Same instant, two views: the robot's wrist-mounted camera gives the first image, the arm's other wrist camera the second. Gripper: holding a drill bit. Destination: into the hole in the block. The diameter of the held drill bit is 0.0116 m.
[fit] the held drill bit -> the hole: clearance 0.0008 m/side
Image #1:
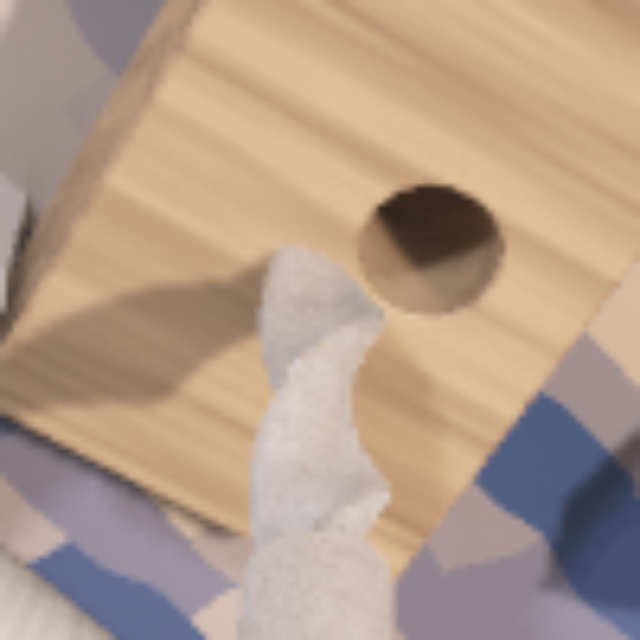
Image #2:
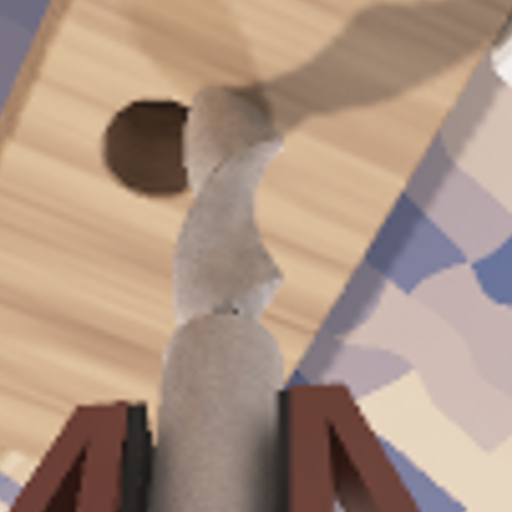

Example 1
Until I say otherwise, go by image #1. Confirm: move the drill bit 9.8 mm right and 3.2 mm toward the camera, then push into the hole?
Yes. It's already straight, so go ahead.
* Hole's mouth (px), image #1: (430, 254)
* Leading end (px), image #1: (324, 287)
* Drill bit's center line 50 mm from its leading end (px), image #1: (317, 590)
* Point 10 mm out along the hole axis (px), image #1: (432, 304)
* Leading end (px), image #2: (235, 118)
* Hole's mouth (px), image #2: (157, 149)
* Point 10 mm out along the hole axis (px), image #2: (153, 191)
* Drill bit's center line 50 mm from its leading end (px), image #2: (223, 361)
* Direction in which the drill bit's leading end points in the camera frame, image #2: [0.01, -0.60, 0.80]
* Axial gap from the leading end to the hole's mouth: 0.2 mm
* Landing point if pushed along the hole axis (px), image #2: (235, 117)
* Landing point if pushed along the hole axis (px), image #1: (324, 286)
